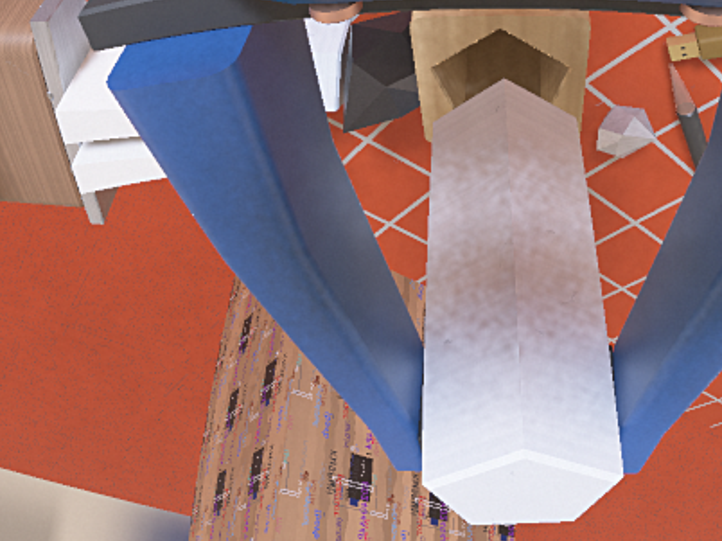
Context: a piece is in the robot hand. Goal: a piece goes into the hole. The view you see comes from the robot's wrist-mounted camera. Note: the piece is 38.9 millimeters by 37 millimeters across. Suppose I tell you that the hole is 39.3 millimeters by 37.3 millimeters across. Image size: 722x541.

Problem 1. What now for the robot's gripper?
Tilt the piece's tail end 3 degrees left and 5 degrees farther from the camera, pivoting on its tip. Shift the piece 1.5 mm left and 1.3 mm closer to the camera. Then slide it straight in.
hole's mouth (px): (501, 84)
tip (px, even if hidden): (505, 133)
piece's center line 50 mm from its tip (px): (511, 270)
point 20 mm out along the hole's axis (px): (499, 130)
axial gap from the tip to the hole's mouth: 19.9 mm
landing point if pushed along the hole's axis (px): (506, 87)
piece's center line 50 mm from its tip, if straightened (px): (501, 280)
